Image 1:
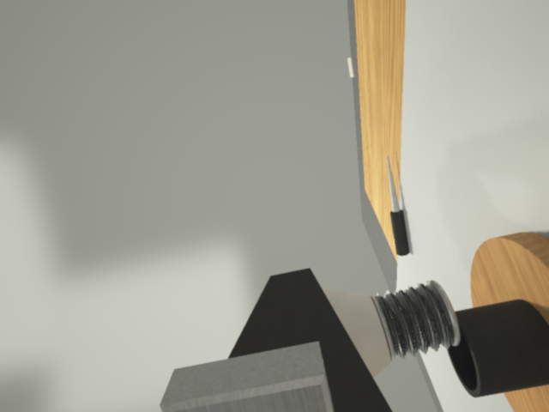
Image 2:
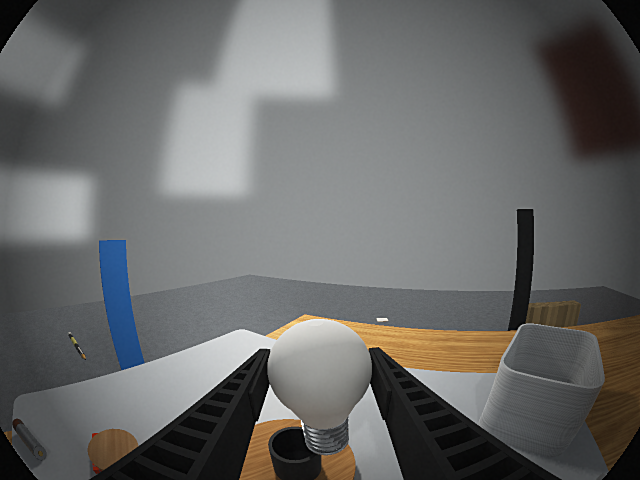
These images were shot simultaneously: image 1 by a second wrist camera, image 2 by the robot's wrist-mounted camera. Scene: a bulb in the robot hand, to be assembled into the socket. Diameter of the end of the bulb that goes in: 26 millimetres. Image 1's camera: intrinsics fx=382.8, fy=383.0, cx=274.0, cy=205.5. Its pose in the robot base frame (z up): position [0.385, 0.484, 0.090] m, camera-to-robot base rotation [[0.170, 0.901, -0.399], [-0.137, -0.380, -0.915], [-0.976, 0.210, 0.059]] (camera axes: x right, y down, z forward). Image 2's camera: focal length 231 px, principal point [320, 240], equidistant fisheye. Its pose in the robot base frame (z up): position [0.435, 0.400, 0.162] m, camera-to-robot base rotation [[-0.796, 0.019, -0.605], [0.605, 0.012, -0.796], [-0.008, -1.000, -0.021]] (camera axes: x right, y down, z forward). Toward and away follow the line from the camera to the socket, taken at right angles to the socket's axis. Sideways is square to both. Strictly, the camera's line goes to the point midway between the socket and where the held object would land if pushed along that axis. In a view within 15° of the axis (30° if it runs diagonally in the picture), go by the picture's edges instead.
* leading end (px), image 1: [445, 311]
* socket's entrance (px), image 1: [459, 353]
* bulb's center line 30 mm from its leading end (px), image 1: [368, 330]
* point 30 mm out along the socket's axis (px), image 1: [383, 367]
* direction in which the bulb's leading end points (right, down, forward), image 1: [0.96, -0.27, -0.08]
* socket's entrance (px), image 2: [294, 443]
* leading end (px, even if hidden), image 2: [327, 440]
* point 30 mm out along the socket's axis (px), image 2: [291, 411]
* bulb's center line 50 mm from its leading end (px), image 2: [320, 378]
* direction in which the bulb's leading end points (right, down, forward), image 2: [0.07, 1.00, 0.02]
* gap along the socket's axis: 0.003 m
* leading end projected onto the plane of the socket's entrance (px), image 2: [326, 443]
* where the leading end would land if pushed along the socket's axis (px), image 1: [453, 309]
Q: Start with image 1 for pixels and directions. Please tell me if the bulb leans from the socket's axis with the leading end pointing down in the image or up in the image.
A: up
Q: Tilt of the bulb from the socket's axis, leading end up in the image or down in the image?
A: up
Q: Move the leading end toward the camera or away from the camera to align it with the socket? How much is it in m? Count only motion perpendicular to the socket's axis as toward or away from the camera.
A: away, 0.011 m
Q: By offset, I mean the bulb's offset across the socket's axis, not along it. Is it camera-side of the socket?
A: Yes.
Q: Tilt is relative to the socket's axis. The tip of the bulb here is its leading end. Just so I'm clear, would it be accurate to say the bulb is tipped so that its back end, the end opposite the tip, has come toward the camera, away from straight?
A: No
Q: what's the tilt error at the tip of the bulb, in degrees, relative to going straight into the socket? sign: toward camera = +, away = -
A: +2°
